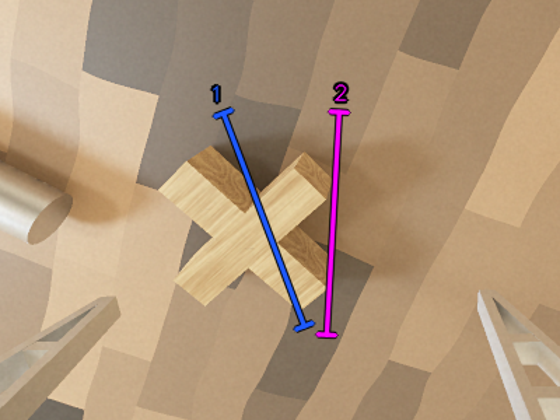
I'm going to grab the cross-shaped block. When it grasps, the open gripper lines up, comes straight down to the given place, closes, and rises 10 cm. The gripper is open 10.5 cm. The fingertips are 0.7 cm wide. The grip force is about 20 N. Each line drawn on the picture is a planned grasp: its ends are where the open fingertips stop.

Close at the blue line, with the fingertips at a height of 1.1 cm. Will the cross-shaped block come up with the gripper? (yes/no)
yes
